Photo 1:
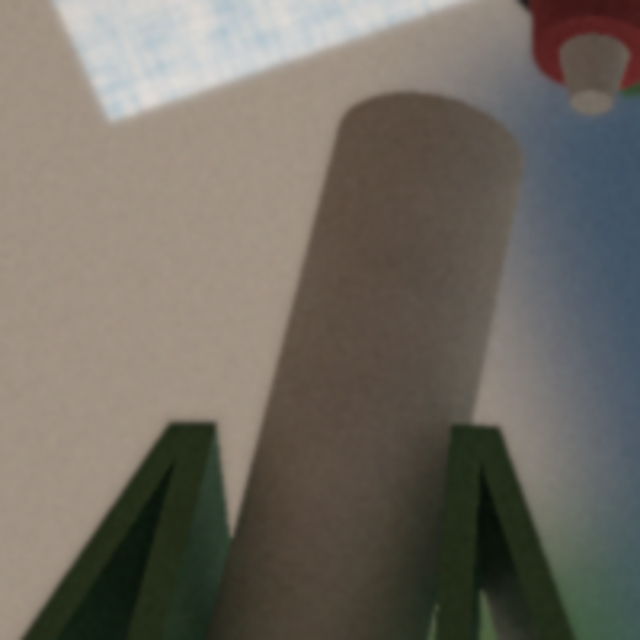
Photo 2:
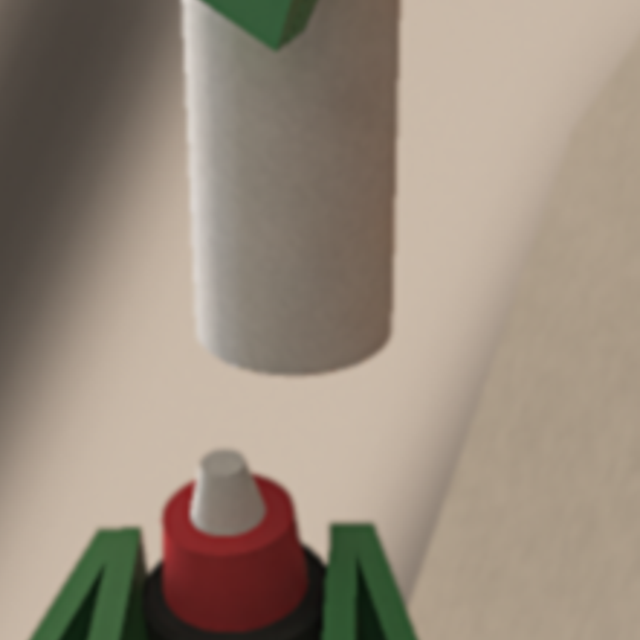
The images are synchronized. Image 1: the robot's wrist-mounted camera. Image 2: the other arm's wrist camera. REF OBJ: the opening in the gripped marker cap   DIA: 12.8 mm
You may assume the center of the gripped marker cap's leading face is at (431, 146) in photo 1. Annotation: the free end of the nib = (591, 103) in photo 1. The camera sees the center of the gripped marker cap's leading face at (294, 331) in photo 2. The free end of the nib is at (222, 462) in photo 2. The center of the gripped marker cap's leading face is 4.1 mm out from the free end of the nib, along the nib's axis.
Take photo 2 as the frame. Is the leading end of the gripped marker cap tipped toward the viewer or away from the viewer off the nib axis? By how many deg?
5 degrees toward

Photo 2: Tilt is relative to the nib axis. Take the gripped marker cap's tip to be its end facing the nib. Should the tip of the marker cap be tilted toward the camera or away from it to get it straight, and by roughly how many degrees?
Away from the camera, 5°

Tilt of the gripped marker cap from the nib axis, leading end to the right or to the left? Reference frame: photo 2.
left

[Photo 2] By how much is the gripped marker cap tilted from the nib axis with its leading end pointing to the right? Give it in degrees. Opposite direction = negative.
-4

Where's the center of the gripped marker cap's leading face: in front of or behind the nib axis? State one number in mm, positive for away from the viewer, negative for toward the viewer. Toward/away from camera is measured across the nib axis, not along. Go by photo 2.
11.5
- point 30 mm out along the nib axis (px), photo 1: (574, 425)
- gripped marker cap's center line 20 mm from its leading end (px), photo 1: (383, 354)
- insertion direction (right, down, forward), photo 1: [0.08, -0.88, 0.48]
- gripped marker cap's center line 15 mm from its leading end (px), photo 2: (293, 156)
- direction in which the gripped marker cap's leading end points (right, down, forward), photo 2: [-0.01, 0.84, 0.53]
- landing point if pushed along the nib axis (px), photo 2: (297, 372)
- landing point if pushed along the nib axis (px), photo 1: (435, 106)
